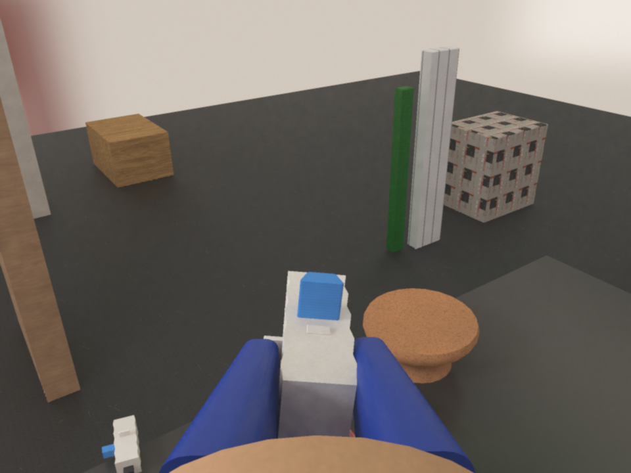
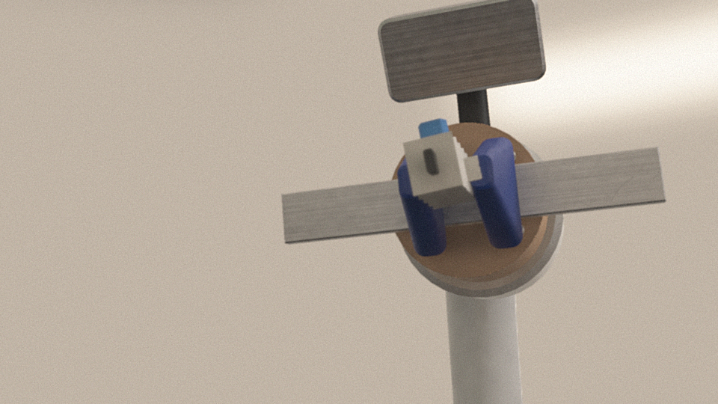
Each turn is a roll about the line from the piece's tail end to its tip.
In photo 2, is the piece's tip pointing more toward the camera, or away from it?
Toward
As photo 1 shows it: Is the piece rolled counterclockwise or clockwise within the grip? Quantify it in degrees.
6.0 degrees clockwise
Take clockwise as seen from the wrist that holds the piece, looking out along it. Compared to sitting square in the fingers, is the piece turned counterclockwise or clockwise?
Clockwise
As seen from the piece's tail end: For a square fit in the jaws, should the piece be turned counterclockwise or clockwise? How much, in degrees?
6.0 degrees counterclockwise
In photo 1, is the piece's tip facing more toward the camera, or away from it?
Away
